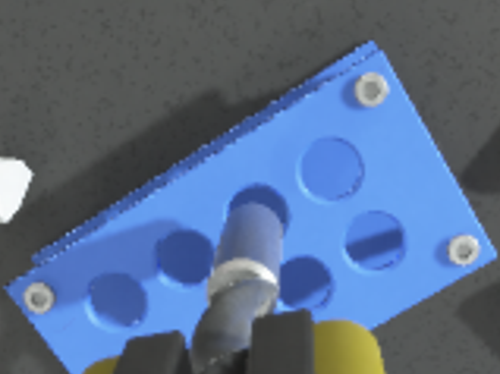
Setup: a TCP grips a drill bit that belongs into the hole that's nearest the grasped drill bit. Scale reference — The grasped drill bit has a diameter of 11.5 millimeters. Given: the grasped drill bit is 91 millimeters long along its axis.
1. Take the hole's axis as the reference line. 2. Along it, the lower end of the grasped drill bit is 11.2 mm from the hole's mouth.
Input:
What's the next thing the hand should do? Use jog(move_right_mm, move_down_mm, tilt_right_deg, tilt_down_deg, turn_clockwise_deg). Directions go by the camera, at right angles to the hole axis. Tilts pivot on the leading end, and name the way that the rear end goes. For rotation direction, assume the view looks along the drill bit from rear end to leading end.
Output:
jog(0.3, -0.2, 0, 0, 0)
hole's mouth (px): (256,216)
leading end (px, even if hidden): (252,231)
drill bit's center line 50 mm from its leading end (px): (238,315)
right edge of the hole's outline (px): (286,216)
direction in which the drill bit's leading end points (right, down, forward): [0.00, -0.37, 0.93]
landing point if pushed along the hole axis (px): (255,217)
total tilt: 0°
